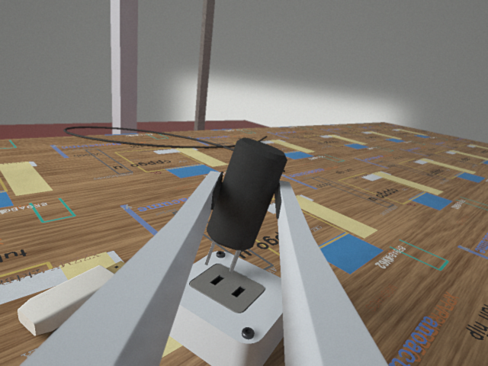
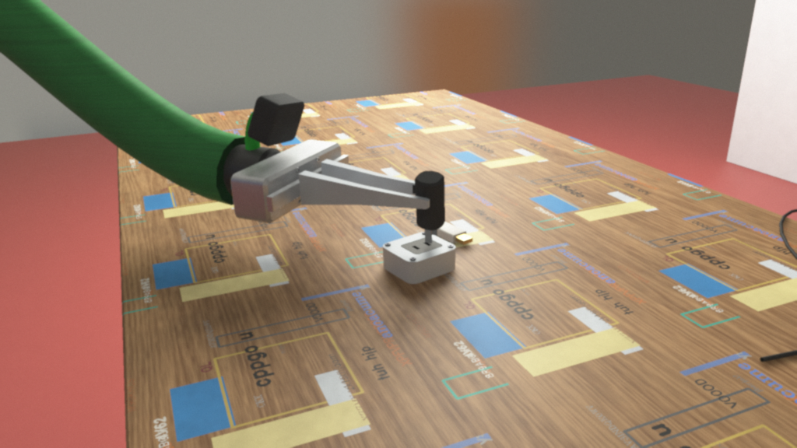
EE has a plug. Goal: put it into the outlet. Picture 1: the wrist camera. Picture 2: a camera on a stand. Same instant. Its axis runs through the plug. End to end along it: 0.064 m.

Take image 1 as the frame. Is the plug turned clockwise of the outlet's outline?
No.

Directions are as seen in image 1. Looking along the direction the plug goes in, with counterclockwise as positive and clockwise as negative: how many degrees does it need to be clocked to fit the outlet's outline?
-29°

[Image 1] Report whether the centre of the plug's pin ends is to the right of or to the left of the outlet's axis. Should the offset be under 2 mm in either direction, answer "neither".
Left

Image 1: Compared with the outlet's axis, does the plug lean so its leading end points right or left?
Left

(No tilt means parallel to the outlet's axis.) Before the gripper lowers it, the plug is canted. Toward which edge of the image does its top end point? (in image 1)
Right

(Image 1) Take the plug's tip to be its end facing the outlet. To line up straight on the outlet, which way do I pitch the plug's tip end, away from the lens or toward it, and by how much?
Away from the lens, 3°

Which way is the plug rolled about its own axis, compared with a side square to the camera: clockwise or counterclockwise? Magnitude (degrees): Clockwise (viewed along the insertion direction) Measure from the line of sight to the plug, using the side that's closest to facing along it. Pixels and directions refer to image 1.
4° counterclockwise

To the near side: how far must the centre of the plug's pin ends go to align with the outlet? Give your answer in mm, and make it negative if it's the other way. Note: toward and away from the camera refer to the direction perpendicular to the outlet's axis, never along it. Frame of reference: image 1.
7.2

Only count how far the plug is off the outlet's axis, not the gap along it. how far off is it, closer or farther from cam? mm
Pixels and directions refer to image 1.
farther, 7.2 mm
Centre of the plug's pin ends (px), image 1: (219, 266)
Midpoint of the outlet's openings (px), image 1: (227, 285)
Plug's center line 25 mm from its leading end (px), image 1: (235, 222)
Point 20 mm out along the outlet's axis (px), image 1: (232, 249)
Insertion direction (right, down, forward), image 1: [-0.12, 0.93, 0.34]
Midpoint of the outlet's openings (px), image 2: (421, 245)
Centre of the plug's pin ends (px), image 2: (431, 238)
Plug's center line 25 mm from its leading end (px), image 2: (430, 215)
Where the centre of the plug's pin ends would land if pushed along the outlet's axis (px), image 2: (431, 244)
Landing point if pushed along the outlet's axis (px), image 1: (217, 275)

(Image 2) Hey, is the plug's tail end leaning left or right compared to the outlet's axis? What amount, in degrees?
1° left
